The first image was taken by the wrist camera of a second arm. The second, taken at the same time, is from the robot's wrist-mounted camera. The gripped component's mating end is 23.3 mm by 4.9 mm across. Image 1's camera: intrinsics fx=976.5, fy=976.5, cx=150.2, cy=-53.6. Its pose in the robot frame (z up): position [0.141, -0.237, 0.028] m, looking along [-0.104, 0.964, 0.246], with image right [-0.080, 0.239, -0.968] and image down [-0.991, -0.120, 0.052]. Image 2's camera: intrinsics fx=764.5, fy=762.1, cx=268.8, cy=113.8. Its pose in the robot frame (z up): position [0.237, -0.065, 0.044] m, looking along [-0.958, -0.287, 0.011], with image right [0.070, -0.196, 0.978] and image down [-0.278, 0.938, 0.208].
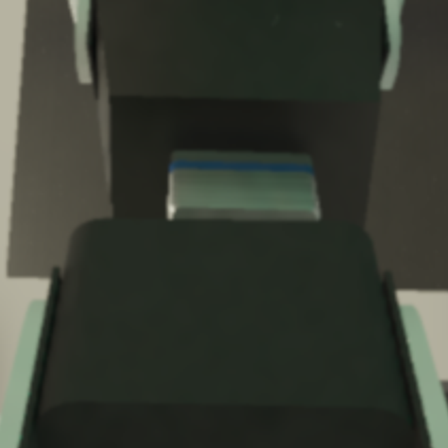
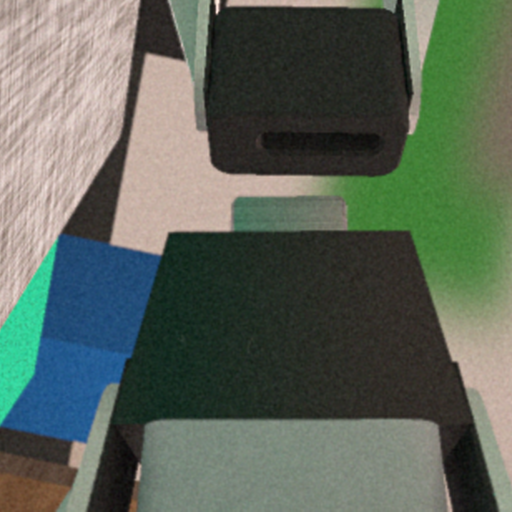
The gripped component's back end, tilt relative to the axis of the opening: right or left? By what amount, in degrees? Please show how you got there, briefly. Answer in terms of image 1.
Tip at (244, 220)
50 mm back along its center line: (233, 46)
If it were straight, that would be at (235, 48)
The difference has a component of 1.5 px left
At about 5.02 px/mm, that's 1.5 / 5.02 = 0.3 mm
Its back end leans asin(0.3 / 50) = 0° that way
=> 0°

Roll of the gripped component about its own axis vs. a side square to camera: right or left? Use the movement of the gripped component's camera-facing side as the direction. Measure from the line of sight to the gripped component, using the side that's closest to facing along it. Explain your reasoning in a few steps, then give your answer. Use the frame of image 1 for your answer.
Across its tip, its midline runs from (172, 218) to (316, 222)
Square to the camera, that would run from (172, 223) to (316, 217)
So it's rolled about 5° right
=> Right

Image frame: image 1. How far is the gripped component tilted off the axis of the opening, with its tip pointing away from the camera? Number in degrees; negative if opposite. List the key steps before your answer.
Tip at (244, 220)
50 mm back along its center line: (233, 46)
If it were straight, that would be at (235, 48)
The difference has a component of 2.1 px toward the camera
At about 4.27 px/mm, that's 2.1 / 4.27 = 0.5 mm
Its back end leans asin(0.5 / 50) = 1° that way, so its tip points away from the camera
=> 1

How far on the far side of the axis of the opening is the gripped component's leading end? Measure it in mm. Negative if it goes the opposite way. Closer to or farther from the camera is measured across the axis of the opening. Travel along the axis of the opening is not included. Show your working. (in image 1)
Image 1: tip at (244, 220), opening at (199, 273)
Image 2: tip at (288, 201), opening at (320, 144)
Let g be the gap along the axis, d the offset away from image 1's camera, and s the offset to the right in image 1
s ≈ 6.7 mm
In image 1 it looks 7.9 mm out along the axis: 0.7 g - 0.71 d + 0.02 s = 7.9
In image 2 it looks 11.6 mm out along the axis: 0.83 g + 0.55 d - 0.05 s = 11.6
Solving: g = 13.1 mm, d = 2.0 mm
=> 2.0

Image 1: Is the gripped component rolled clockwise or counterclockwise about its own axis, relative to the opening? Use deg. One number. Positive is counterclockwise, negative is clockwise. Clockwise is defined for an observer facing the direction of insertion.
2

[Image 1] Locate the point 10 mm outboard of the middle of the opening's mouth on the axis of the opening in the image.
(200, 224)

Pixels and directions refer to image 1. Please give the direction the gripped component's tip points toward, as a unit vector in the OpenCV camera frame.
[-0.04, 0.44, -0.89]

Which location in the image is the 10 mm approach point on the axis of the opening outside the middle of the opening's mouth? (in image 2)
(321, 184)

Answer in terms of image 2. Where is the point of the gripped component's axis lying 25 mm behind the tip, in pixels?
(289, 319)

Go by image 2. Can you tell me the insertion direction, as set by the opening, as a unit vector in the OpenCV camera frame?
[0.01, -0.81, 0.59]

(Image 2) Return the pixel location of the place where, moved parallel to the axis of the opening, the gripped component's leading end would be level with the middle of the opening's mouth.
(288, 148)

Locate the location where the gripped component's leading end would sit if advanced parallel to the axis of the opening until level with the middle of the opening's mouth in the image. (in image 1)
(247, 283)
